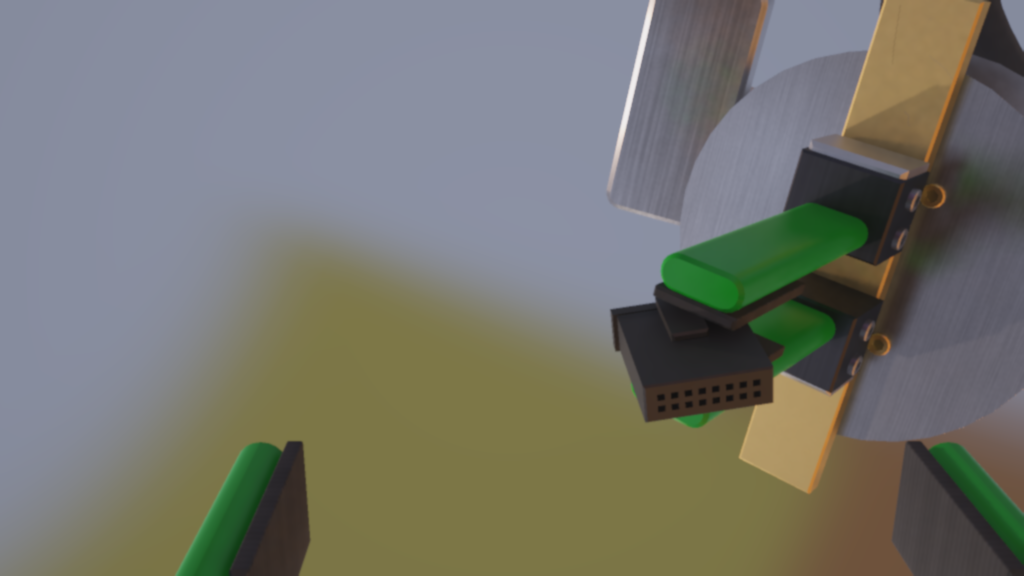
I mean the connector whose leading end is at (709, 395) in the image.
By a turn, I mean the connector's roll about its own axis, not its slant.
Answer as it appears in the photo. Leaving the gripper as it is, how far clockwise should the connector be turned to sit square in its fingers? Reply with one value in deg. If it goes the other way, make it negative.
+18
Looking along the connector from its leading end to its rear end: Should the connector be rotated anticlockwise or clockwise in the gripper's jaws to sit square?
clockwise
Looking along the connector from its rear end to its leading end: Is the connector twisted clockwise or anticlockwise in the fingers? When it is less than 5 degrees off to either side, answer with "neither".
clockwise
